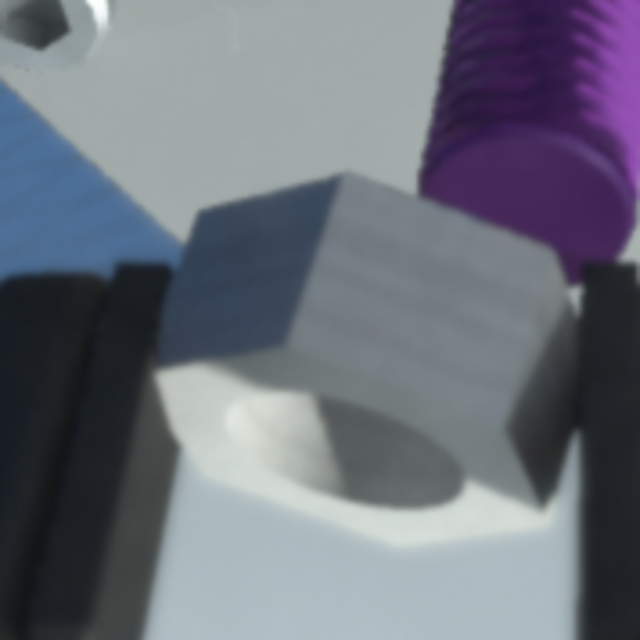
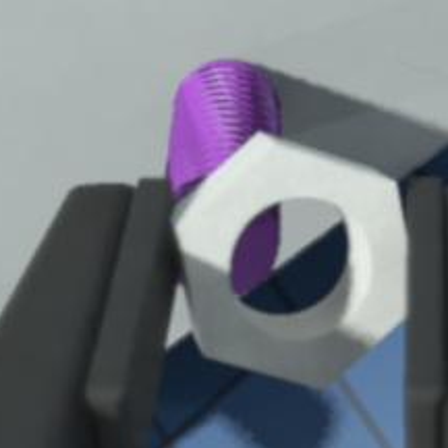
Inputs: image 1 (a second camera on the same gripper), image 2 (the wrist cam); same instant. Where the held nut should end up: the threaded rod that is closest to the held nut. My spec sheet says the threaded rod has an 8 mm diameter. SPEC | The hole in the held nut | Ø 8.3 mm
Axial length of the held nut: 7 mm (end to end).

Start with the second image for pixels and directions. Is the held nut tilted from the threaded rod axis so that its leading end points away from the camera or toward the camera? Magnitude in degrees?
Away, 19°
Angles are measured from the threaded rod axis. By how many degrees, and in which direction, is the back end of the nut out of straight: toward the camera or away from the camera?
19°, toward the camera
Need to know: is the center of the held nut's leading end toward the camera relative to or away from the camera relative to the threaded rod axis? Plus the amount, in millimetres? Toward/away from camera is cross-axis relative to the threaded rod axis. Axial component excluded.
Toward, 1.3 mm
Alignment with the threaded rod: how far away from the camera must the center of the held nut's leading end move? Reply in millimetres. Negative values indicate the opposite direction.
1.3
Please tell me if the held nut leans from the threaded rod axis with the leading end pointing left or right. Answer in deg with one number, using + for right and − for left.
-8
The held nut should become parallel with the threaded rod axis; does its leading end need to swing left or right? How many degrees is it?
Right, 8°
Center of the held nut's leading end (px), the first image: (401, 279)
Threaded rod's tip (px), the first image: (524, 217)
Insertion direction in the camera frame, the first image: [0.08, -0.65, 0.75]
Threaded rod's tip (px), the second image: (218, 246)
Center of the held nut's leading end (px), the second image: (282, 248)
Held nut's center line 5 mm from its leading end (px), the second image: (295, 262)
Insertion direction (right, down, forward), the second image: [-0.08, -0.42, 0.91]
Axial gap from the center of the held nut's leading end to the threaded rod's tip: 2.4 mm
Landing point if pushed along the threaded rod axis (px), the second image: (282, 230)
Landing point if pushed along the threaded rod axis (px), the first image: (410, 232)
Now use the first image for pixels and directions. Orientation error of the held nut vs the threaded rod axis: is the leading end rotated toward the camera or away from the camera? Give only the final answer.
Toward
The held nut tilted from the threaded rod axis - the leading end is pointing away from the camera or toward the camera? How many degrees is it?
Toward, 20°
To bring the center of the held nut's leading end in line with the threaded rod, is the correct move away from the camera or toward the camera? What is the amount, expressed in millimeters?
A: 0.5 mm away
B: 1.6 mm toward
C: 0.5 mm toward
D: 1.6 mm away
B
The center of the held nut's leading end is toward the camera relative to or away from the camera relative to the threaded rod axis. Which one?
Away
